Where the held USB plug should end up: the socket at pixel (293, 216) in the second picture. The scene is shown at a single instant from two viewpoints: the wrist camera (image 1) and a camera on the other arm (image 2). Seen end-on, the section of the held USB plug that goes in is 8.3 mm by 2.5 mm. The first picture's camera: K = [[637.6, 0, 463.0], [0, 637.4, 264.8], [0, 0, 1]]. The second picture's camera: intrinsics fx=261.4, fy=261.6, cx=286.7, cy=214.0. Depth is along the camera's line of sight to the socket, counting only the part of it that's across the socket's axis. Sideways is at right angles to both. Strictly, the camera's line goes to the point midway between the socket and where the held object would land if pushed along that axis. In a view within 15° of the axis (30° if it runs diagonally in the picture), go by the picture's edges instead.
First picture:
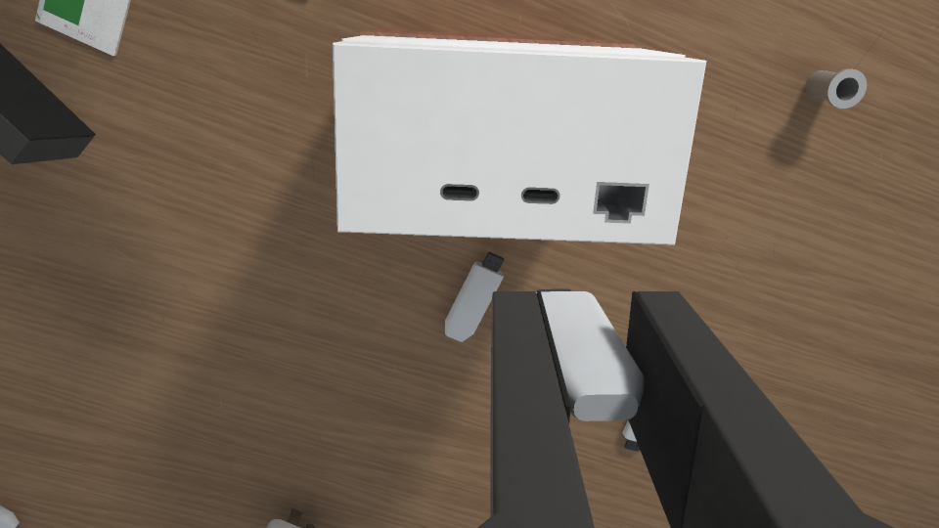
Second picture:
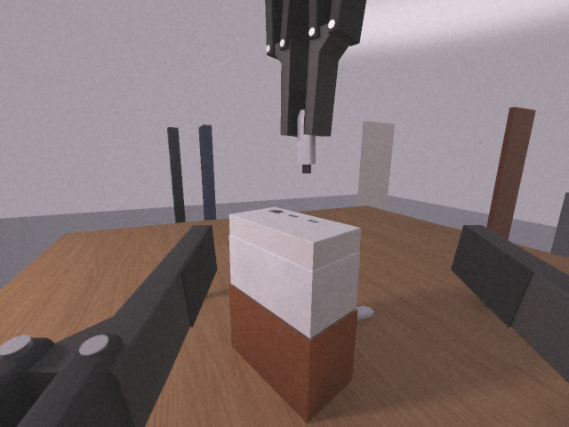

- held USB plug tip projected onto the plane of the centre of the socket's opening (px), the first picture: [535, 245]
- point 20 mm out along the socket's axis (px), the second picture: [293, 190]
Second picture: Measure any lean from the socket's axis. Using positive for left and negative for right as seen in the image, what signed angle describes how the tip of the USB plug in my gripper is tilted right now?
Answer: -2°
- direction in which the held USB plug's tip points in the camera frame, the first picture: [-0.03, -0.32, 0.95]
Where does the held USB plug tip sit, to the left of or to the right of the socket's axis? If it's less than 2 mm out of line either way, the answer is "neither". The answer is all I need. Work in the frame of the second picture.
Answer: right
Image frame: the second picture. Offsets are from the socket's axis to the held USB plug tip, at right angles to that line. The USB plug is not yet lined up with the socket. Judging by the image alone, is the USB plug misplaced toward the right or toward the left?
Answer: Toward the right
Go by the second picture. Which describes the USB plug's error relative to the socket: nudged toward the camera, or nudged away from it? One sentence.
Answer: It's nudged away from the camera.
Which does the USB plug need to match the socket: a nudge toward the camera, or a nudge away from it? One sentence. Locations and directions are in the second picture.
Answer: It needs a nudge toward the camera.
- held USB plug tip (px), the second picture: [306, 173]
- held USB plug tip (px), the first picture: [553, 294]
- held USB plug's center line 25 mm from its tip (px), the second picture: [306, 139]
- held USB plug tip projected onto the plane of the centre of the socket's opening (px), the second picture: [305, 213]
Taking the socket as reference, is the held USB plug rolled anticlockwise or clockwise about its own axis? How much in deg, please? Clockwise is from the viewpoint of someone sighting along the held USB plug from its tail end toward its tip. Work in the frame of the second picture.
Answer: anticlockwise, 3 degrees
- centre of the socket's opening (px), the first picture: [540, 195]
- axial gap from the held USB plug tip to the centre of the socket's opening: 32.1 mm
